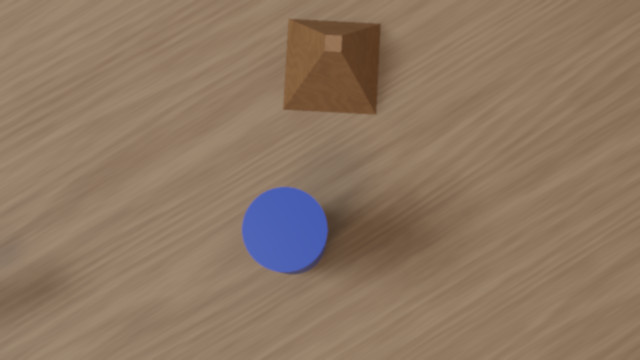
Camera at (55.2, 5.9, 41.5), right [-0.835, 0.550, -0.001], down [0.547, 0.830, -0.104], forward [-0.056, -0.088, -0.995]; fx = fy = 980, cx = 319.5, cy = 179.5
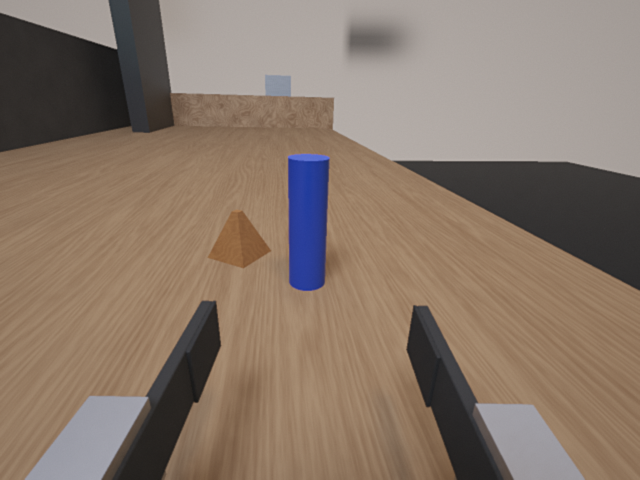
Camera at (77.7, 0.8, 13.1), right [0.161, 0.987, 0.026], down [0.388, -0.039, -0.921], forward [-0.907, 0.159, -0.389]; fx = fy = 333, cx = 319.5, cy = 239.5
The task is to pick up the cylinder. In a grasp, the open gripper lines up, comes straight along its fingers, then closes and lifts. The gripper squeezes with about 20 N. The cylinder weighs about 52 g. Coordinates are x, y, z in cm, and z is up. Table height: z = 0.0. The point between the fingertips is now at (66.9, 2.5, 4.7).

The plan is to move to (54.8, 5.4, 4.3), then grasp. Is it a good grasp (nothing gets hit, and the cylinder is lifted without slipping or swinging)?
Yes.

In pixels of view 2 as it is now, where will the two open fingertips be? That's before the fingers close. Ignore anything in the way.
(277, 226) and (379, 228)

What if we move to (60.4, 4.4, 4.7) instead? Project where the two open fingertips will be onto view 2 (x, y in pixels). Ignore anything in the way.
(265, 252) and (394, 255)

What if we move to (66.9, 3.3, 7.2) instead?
(235, 268) and (437, 272)
